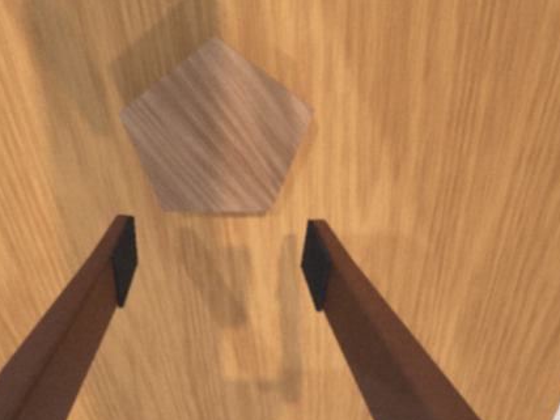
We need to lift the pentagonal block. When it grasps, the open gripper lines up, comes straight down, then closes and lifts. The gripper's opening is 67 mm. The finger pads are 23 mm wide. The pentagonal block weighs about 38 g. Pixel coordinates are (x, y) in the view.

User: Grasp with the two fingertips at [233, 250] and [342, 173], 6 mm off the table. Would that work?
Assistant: No.
